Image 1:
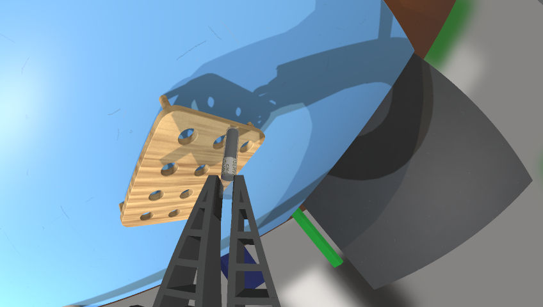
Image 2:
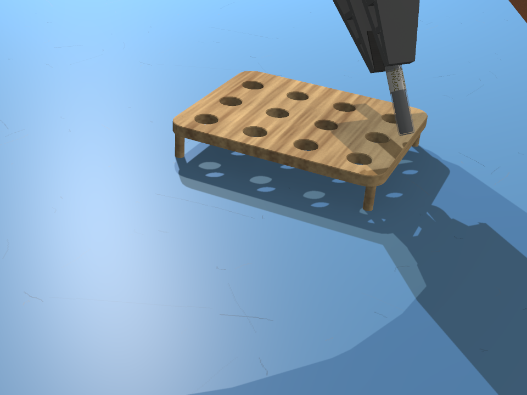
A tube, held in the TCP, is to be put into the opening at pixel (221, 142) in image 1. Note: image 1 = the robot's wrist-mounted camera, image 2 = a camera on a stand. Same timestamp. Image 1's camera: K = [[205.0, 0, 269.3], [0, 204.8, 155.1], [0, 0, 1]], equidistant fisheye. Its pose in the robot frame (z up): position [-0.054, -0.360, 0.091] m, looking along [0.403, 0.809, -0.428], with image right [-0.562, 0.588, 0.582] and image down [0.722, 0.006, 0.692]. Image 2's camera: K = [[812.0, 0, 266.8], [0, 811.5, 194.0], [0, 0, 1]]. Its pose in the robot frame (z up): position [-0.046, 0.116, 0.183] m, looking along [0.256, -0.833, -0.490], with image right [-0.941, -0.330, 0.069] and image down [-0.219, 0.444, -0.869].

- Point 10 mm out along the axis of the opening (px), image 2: [380, 119]
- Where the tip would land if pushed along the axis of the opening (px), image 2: [405, 141]
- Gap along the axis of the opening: 4.5 mm
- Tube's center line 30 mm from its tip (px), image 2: [395, 77]
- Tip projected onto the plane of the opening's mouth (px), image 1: [229, 126]
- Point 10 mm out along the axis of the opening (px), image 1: [228, 152]
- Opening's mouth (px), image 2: [377, 137]
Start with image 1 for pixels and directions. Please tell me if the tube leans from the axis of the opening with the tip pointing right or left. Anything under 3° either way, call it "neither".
Right
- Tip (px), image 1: [233, 130]
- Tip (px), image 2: [406, 134]
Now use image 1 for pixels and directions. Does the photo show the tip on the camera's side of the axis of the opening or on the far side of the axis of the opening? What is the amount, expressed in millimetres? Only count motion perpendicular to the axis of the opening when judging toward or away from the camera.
Camera's side, 9.4 mm
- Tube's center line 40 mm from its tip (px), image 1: [227, 188]
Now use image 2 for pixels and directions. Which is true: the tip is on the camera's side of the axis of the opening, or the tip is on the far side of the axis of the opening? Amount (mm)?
Camera's side, 0.3 mm
